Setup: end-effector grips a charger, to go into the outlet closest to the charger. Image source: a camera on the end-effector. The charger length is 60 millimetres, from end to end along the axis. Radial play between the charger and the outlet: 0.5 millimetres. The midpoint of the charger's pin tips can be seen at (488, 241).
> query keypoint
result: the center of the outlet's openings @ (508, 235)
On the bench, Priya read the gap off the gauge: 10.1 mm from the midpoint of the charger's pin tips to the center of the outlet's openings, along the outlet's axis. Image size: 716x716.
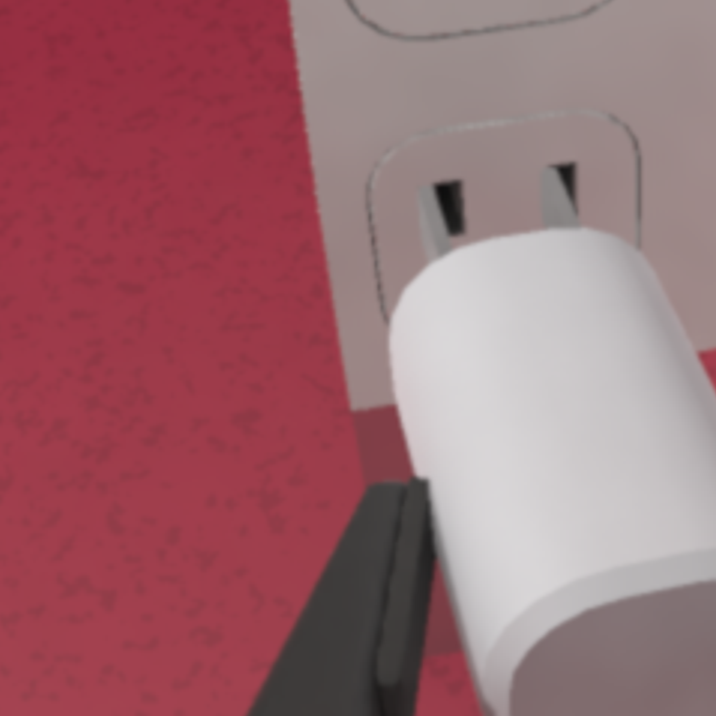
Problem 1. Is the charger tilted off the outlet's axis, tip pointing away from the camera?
yes
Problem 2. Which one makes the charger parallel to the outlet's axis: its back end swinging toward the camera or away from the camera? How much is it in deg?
away, 5 deg
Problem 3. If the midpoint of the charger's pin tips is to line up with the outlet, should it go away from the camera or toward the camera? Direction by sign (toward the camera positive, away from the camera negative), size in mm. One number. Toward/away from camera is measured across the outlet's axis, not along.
-9.0
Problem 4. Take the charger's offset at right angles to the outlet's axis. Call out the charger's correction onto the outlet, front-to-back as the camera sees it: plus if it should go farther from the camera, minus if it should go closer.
+9.0 mm
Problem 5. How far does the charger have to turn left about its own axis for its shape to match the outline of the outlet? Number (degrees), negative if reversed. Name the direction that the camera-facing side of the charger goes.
2
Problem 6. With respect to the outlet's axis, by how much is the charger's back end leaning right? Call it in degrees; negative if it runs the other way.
3
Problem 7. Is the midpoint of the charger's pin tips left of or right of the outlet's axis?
left
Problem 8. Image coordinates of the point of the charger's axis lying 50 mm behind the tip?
(621, 591)
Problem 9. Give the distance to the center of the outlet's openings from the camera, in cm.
18.1 cm
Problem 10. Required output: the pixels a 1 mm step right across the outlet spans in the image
8.9
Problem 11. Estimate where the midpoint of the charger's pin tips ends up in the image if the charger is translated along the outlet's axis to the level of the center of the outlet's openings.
(472, 181)
